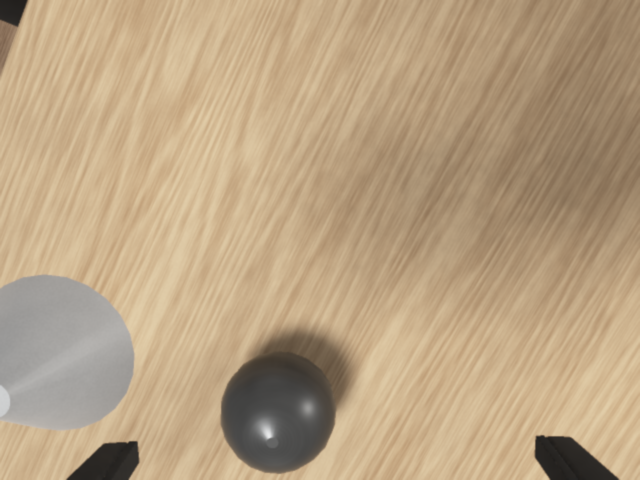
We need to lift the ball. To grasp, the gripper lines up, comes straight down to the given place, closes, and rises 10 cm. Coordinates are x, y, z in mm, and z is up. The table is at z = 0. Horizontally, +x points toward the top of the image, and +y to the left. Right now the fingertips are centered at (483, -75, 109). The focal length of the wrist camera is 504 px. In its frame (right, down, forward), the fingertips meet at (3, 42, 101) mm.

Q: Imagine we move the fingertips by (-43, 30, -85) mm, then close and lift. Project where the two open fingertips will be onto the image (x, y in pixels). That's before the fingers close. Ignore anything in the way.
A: (150, 424) and (357, 421)

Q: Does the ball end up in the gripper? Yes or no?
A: Yes
